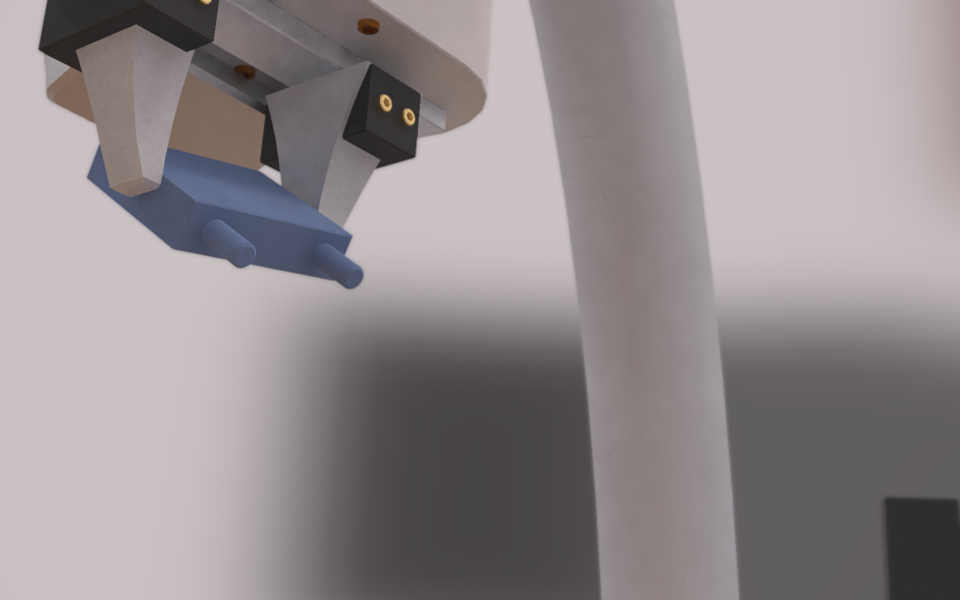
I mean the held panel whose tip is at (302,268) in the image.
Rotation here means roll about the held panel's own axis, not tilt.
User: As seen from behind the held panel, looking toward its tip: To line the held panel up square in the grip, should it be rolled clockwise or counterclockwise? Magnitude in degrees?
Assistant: counterclockwise, 9.6°
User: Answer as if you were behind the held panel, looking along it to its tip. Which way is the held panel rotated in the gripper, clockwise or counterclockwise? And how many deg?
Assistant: clockwise, 9.6°
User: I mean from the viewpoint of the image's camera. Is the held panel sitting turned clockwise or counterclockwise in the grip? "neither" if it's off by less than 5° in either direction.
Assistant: counterclockwise
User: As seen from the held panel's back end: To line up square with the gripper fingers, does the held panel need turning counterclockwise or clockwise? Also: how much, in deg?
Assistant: counterclockwise, 9.6°
